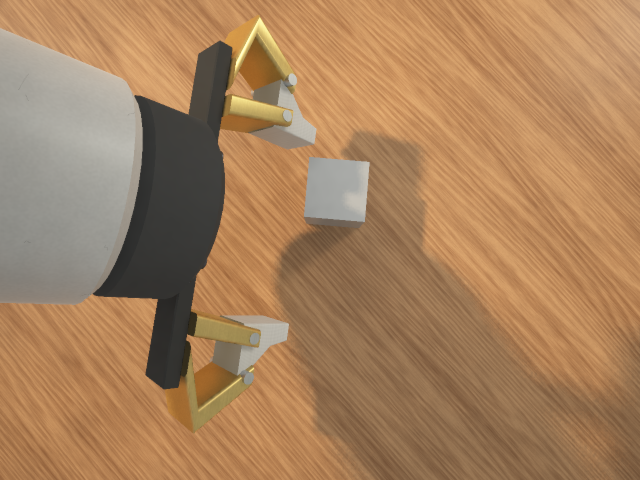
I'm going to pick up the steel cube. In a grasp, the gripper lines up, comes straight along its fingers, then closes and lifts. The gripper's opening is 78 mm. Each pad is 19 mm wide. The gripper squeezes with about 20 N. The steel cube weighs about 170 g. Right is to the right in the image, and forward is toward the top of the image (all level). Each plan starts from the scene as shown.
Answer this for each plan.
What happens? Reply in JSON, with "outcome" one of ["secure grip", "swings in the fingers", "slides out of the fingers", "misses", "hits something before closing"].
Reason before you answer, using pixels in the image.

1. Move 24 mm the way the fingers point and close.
Open fingertips: (314, 319) and (335, 162)
Their height above the table: 13 mm
Way in: clear.
The fingers overlap it by 19 mm from their tips.
Width at the pads: 27 mm
Once gripped, the pads press on it head-on.
Weight: about 170 g
Center of mass: (335, 194)
The pads can hold that.
Answer: {"outcome": "secure grip"}

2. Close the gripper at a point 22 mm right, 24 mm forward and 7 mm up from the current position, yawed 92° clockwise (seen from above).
Open fingertips: (248, 159) and (425, 188)
Their height above the table: 37 mm
Way in: clear.
Between the pads: nothing. They close 4 mm short of it.
Answer: {"outcome": "misses"}
